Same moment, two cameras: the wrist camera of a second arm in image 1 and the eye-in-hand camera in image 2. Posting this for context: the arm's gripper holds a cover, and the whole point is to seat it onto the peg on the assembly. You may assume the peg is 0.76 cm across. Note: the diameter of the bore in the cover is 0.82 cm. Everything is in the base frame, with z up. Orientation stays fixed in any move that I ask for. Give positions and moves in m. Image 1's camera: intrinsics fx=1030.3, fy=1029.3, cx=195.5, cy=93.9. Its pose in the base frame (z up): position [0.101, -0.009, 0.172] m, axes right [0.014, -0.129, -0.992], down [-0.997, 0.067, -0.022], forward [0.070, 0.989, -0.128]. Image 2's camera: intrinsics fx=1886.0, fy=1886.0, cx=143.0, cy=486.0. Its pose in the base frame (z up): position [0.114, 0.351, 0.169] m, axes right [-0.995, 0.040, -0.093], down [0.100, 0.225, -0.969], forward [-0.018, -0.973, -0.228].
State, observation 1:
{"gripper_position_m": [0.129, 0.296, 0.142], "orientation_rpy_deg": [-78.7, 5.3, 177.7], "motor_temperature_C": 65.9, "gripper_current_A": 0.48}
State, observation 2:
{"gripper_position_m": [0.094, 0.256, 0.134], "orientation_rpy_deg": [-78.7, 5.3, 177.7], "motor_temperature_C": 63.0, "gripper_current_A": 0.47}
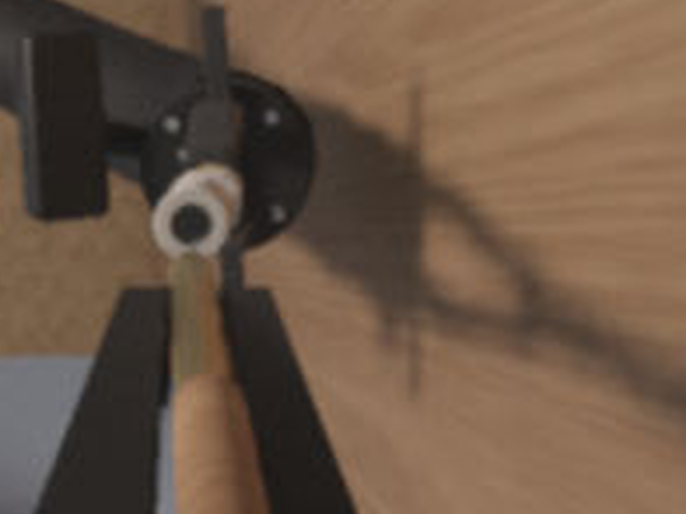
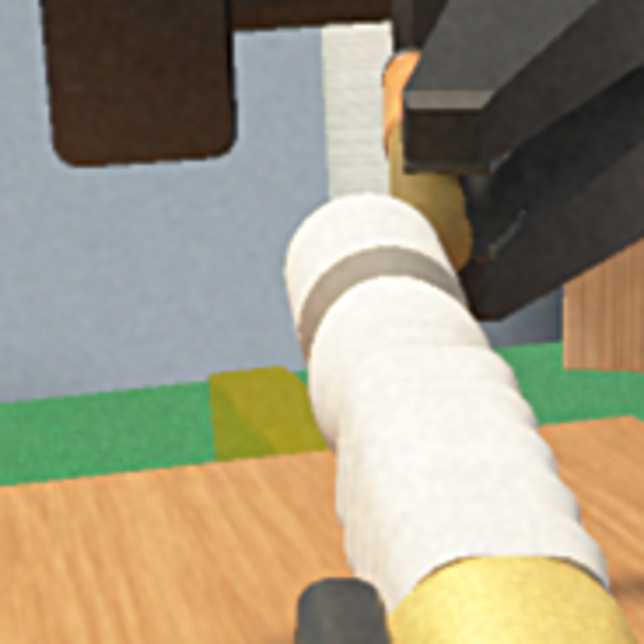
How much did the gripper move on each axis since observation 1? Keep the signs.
[-0.035, -0.040, -0.008]

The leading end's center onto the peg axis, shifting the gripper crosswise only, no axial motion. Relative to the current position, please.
[-0.006, 0.001, 0.000]
